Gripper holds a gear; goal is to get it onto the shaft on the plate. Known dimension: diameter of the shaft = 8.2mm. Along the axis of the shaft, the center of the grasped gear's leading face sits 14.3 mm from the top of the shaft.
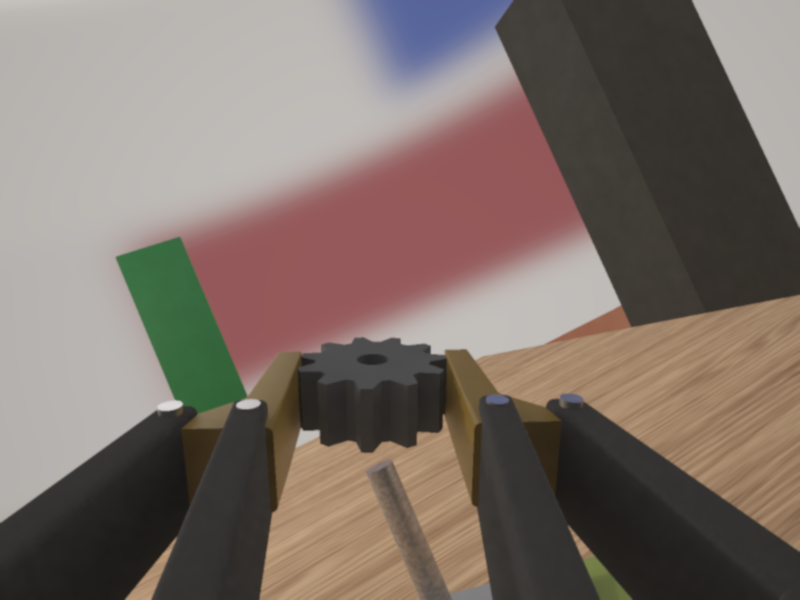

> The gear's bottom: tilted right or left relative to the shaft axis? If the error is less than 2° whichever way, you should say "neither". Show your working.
Bottom at (373, 415)
10 mm back along its center line: (372, 381)
If it were straight, that would be at (358, 381)
The difference has a component of 12.9 px right
At about 3.73 px/mm, that's 12.9 / 3.73 = 3.5 mm
Its back end leans asin(3.5 / 10) = 20° that way, so its bottom points left
=> Left
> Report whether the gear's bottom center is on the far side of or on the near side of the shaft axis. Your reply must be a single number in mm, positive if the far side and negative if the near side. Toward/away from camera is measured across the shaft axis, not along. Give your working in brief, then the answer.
Bottom at (373, 415), shaft at (378, 466)
Gap along the axis ≈ 14.3 mm
Pushed straight on, it lands at (394, 464)
Its miss has a component of 4.8 px to the near side
Scale that way ≈ 0.81 px/mm
Offset = 4.8 / 0.81 = 5.9 mm
=> -5.9
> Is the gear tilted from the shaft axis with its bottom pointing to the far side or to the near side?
Far side
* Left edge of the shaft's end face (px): (365, 472)
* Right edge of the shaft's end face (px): (392, 460)
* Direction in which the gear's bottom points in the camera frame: [0.00, 0.97, 0.25]
